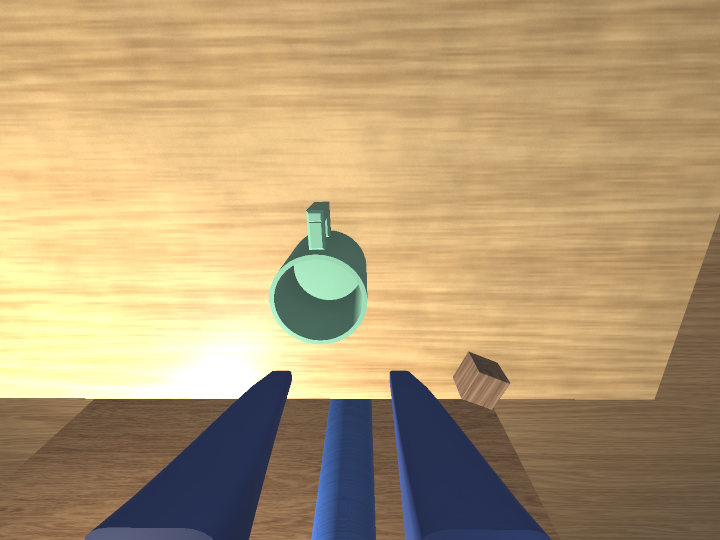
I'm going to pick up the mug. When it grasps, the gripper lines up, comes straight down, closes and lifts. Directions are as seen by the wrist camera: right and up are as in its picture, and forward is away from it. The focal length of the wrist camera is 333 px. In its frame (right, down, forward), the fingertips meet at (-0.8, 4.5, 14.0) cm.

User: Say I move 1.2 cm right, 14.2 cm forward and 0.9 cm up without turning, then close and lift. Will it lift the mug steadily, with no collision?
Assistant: No

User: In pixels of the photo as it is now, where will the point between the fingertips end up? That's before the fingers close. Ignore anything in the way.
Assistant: (364, 312)

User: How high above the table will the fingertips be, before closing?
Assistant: 3.6 cm
